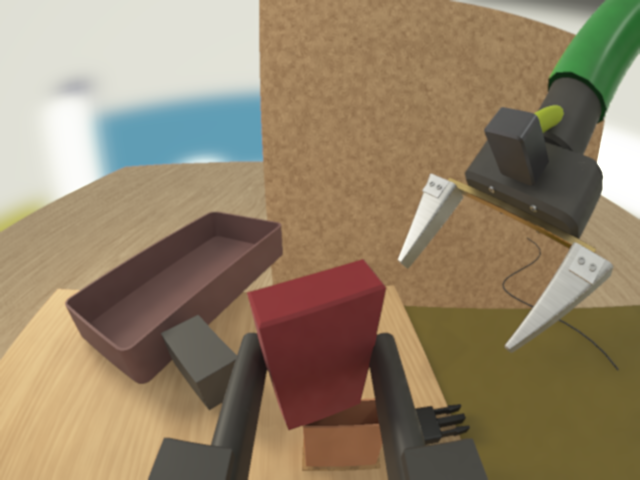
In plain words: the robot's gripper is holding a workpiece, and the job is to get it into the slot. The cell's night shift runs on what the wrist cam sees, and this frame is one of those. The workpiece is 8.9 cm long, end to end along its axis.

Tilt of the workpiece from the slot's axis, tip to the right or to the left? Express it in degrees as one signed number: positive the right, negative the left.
-0.5
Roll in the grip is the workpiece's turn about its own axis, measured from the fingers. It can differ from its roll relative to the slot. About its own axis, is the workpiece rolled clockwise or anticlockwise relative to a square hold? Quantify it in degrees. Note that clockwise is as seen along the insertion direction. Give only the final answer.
22.7° anticlockwise
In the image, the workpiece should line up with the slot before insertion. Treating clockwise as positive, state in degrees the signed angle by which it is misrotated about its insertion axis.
-22.6°
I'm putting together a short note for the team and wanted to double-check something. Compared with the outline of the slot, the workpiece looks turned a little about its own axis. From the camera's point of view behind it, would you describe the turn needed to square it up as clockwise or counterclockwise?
Clockwise
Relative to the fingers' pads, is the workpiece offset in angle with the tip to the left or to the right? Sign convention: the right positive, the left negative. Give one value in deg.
+0.5
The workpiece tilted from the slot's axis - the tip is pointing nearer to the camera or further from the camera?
Further
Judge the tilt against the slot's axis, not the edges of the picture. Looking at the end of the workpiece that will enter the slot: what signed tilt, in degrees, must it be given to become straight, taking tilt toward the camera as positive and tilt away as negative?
15.0°
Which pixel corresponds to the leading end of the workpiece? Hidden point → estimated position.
[319, 406]
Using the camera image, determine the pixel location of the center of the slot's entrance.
[344, 413]
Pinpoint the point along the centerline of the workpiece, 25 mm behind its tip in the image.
[319, 386]
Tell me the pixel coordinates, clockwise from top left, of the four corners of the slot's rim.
[306, 401], [381, 399], [385, 423], [305, 425]
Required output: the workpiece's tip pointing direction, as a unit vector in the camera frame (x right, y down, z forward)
[0.01, 0.80, 0.60]
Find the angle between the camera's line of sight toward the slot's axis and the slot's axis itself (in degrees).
36.1
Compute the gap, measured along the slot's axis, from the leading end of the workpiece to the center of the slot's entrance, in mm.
6.1
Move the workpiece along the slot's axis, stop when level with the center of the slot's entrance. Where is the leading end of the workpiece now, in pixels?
[319, 413]
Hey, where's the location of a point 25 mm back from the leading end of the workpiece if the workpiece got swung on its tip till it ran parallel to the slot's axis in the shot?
[319, 374]
